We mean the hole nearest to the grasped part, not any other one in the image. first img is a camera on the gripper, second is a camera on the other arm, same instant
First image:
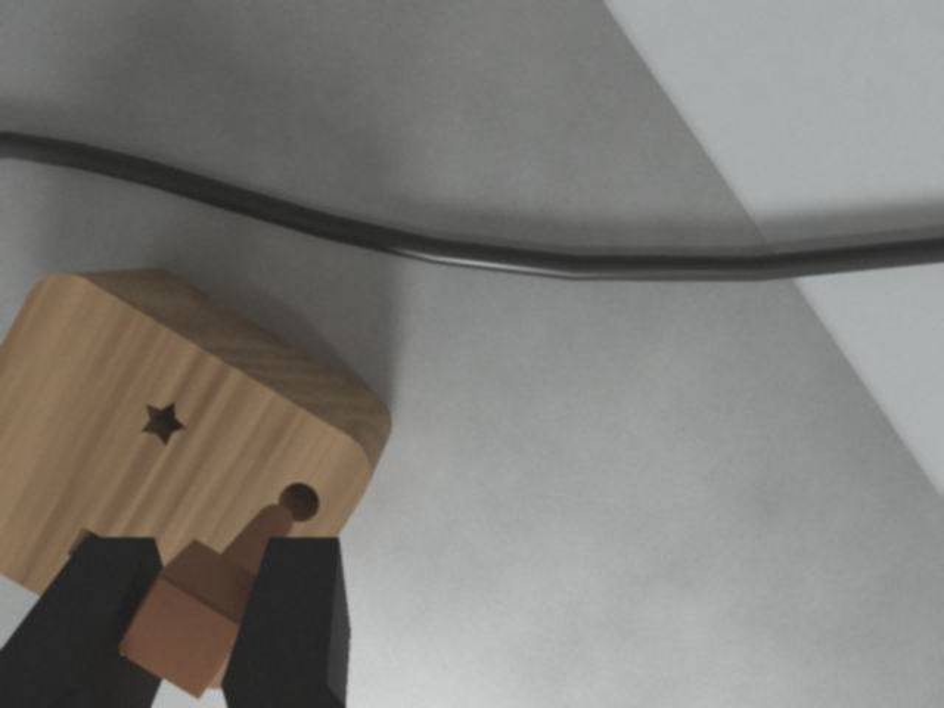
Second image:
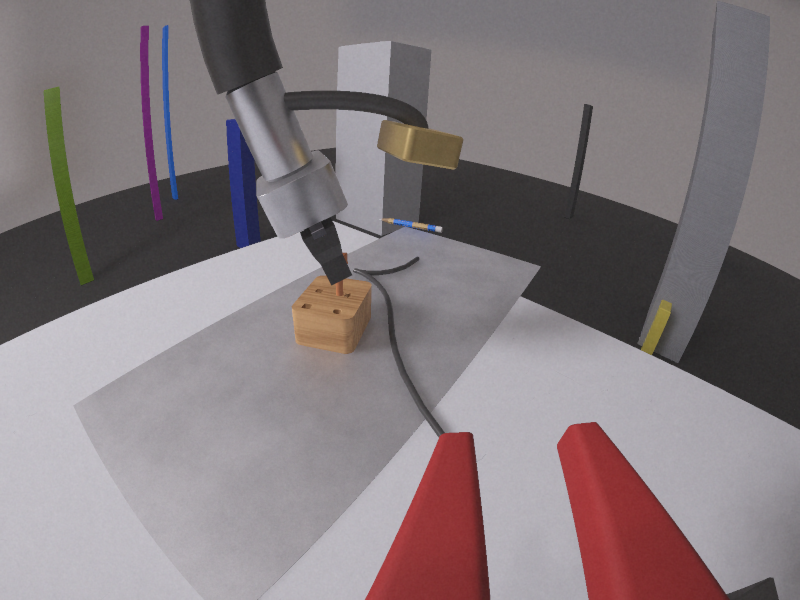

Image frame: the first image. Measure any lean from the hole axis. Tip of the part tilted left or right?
Right
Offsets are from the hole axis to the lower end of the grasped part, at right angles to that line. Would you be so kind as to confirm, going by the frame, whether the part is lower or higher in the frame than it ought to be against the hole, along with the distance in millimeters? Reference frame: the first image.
Higher, 2.7 mm
